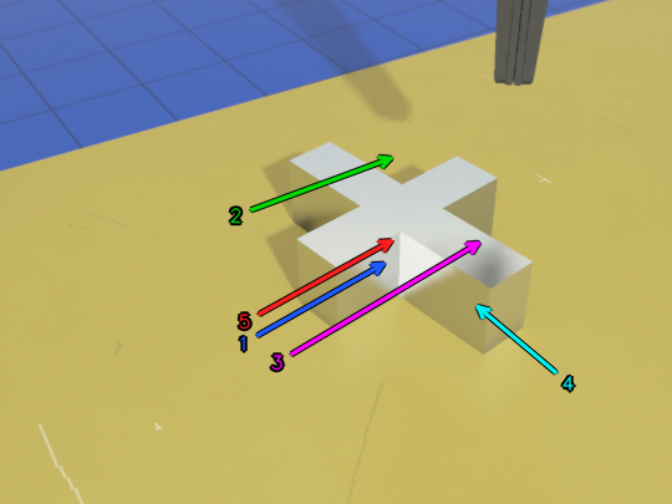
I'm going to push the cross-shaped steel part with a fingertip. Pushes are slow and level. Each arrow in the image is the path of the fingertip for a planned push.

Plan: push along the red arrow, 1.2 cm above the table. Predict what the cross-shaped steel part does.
It slides along with almost no turn.
